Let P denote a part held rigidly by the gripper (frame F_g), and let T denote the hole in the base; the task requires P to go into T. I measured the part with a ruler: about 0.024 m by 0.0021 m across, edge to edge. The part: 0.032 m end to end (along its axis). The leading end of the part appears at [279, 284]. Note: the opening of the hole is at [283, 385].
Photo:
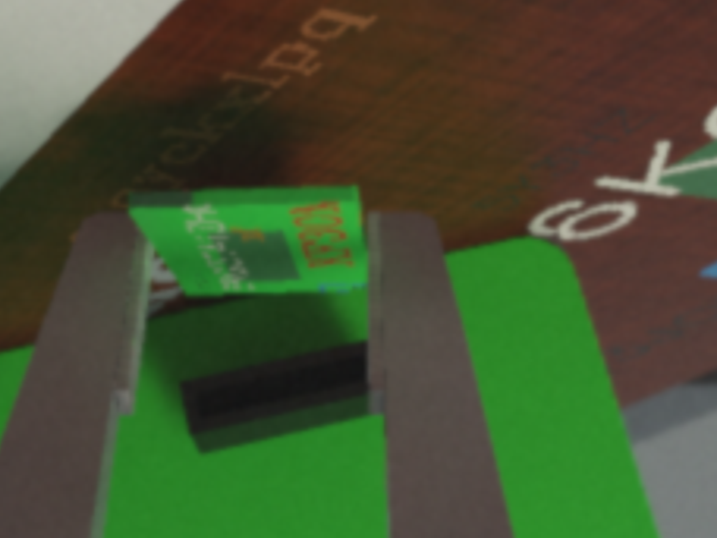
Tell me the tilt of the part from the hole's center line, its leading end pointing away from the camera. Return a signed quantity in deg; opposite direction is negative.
2

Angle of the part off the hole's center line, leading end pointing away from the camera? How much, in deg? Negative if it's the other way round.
2

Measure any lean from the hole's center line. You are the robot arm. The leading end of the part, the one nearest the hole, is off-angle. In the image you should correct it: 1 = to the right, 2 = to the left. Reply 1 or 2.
2

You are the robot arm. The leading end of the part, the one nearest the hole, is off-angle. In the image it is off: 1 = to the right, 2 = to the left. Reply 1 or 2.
1

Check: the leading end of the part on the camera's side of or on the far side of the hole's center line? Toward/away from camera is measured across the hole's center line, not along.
far side

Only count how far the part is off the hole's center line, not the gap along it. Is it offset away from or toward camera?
Away

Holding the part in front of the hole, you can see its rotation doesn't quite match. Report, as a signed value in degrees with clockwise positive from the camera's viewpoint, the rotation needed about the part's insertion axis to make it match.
-13 degrees

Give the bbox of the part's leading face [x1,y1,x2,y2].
[186, 274, 373, 294]

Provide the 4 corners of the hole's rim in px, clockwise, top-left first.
[194, 391], [364, 353], [371, 379], [200, 419]

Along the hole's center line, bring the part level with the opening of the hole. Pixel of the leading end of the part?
[291, 355]

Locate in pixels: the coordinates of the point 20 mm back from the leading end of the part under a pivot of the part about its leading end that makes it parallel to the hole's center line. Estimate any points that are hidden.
[270, 226]
